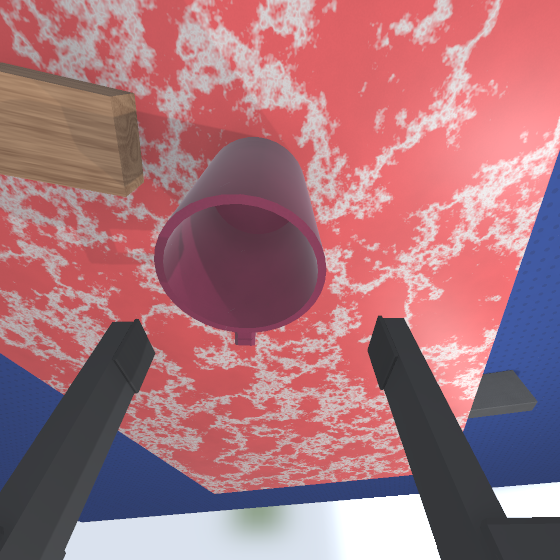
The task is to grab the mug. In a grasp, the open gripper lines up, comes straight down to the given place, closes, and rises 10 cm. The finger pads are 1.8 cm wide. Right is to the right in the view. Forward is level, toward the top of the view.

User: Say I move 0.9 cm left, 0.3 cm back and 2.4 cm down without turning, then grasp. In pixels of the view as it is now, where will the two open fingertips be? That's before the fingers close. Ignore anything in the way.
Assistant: (151, 297) and (333, 295)

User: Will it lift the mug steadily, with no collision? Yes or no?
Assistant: No
